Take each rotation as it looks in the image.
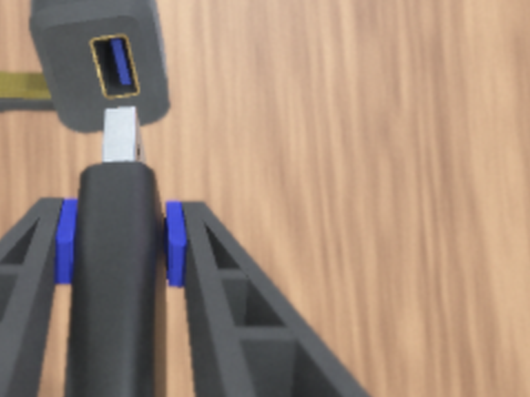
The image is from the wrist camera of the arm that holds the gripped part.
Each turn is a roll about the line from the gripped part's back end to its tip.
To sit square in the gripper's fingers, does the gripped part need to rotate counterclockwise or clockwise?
Clockwise
